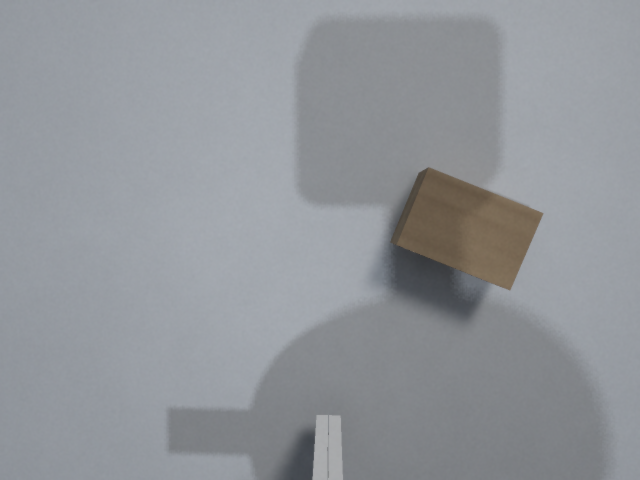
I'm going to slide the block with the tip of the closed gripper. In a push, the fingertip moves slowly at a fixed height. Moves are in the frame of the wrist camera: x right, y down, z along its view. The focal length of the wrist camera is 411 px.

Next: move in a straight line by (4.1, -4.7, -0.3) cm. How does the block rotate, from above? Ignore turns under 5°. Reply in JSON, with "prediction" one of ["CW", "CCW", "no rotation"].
{"prediction": "CCW"}
